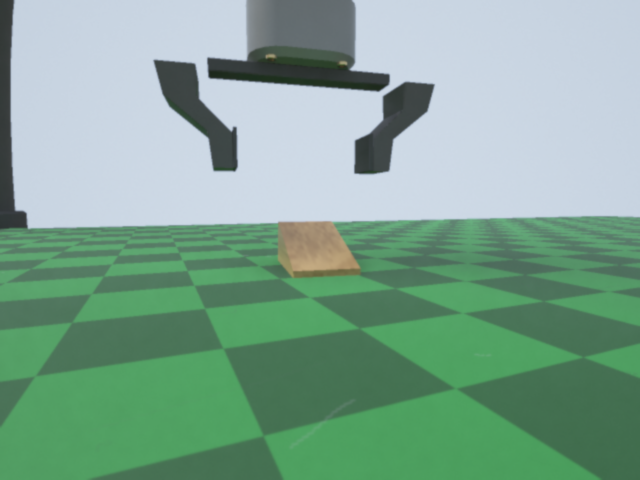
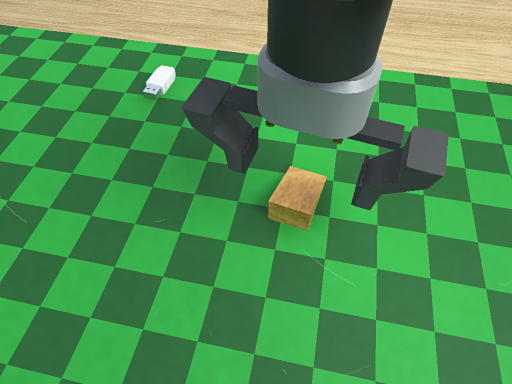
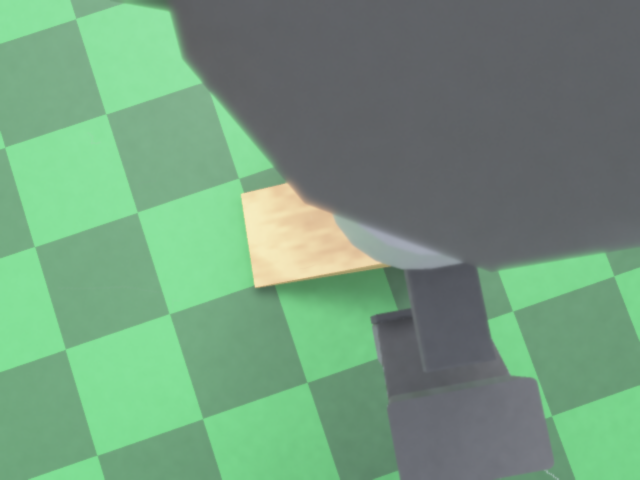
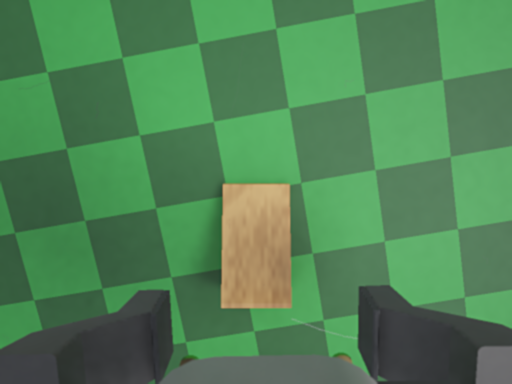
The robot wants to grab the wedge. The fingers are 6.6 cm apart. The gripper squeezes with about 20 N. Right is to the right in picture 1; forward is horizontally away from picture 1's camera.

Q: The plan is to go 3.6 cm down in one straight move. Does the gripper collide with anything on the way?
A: No.
